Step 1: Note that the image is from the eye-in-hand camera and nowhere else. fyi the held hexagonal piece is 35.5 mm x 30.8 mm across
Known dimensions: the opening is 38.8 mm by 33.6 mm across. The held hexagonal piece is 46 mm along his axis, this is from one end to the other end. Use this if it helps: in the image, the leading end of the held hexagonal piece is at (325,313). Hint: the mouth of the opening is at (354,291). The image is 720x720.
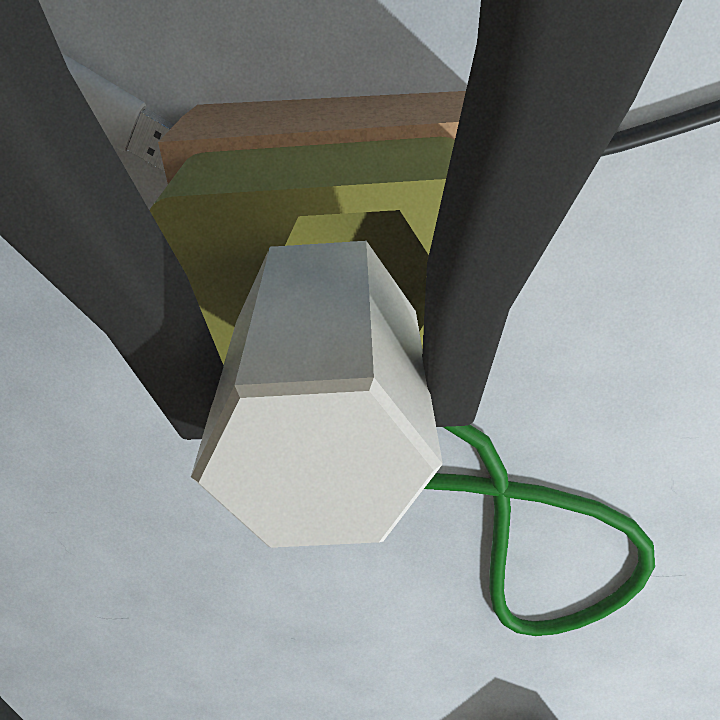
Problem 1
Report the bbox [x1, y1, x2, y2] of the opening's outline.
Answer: [265, 210, 443, 361]

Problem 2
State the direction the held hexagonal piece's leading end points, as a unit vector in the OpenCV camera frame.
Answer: [-0.01, -0.56, 0.83]

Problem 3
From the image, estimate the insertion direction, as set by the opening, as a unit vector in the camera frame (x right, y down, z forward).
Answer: [0.00, -0.56, 0.83]

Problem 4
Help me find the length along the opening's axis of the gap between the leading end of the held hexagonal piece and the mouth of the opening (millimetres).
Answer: 7 mm

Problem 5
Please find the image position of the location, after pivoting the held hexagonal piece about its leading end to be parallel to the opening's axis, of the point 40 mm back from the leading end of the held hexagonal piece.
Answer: (316,447)

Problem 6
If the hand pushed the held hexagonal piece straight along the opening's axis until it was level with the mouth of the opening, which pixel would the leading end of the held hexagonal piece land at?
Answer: (326,298)

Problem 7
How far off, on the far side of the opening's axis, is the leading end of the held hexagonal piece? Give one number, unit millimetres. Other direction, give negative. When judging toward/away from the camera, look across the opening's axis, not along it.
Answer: 2

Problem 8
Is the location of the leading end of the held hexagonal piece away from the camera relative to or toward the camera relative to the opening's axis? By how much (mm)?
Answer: away, 2 mm
